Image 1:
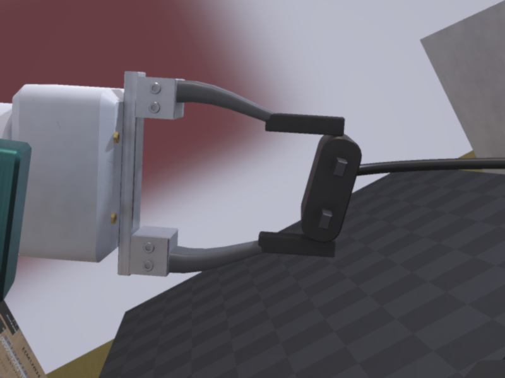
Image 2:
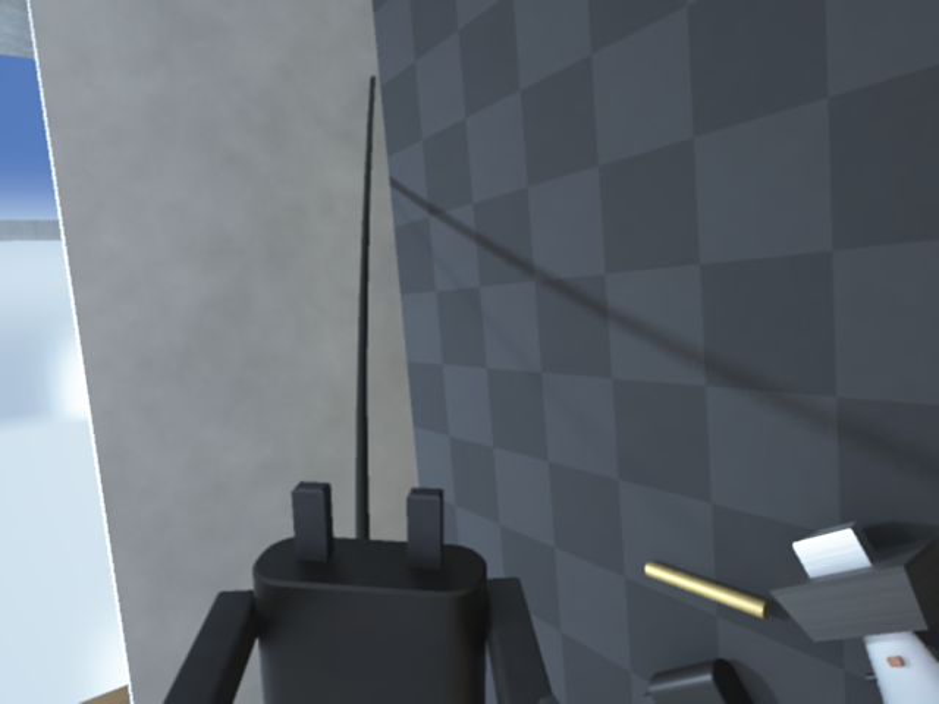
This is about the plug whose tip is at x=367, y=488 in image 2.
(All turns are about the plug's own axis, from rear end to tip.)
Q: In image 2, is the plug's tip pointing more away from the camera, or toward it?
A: Toward
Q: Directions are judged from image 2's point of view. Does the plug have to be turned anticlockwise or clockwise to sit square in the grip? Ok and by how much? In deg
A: 12° anticlockwise
